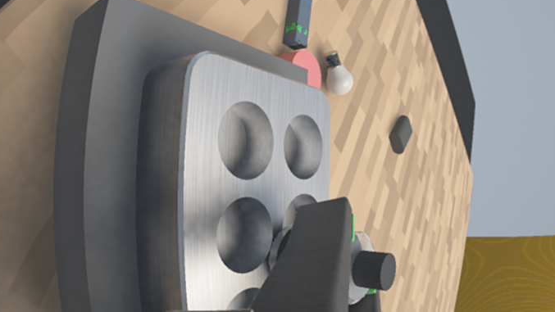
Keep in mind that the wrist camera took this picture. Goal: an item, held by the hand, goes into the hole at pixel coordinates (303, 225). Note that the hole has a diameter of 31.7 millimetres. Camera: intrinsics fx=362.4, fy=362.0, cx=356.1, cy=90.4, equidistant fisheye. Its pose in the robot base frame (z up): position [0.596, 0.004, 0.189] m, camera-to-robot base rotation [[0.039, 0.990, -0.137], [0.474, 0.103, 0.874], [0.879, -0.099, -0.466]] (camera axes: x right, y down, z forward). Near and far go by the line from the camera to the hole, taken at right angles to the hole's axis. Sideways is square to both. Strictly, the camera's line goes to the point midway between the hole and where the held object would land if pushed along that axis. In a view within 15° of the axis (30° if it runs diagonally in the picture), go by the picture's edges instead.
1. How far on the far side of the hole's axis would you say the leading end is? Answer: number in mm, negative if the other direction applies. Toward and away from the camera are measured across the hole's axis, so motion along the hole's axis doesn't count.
-9.4
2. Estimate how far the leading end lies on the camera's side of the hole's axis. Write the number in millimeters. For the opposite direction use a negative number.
9.4
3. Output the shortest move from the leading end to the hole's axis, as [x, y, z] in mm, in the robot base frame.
[-11.5, 14.1, 0.0]
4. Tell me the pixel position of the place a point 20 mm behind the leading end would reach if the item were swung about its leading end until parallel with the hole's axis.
(326, 263)
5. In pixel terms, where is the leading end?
(288, 256)
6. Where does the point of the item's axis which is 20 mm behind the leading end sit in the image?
(326, 263)
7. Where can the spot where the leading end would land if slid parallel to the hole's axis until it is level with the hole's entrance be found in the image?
(286, 255)
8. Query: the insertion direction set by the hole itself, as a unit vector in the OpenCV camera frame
[-0.88, 0.10, 0.47]
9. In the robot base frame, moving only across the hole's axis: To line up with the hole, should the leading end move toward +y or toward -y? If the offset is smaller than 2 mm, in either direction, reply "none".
+y
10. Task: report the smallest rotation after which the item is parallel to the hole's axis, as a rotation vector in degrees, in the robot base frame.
[0, 0, 0]
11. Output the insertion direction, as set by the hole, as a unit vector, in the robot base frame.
[0.00, 0.00, -1.00]
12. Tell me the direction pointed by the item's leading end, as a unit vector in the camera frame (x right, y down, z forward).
[-0.88, 0.10, 0.47]
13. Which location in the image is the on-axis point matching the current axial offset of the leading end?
(305, 226)
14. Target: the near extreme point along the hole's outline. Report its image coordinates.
(283, 221)
